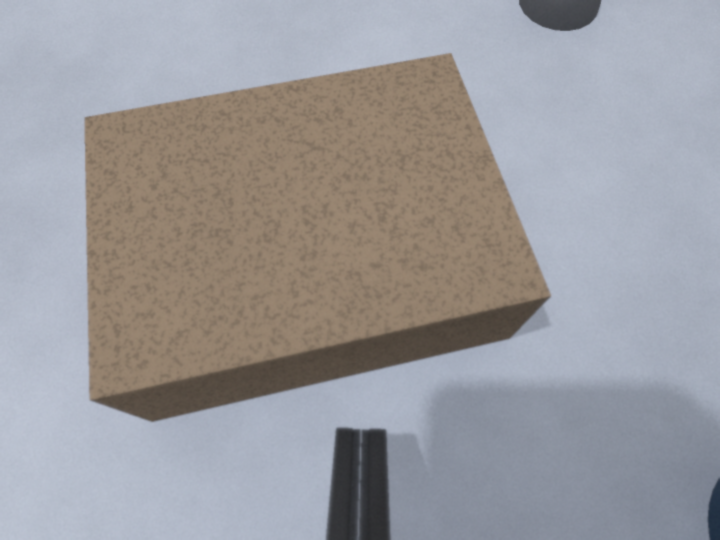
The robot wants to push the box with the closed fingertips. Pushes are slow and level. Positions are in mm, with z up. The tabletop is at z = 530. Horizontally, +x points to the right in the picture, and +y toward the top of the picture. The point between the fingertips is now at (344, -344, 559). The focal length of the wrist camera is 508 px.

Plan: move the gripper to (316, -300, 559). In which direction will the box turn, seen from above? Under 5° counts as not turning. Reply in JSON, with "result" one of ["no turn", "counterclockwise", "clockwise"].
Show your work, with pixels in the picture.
The push goes from (360, 444) to (250, 268).
In the picture, it goes mostly up.
The center of mass is at (305, 232). Projected to the push's height, it's at (301, 214).
The push's line passes left of the center of mass.
Pushing up, left of the center of mass, turns it clockwise.
Answer: {"result": "clockwise"}
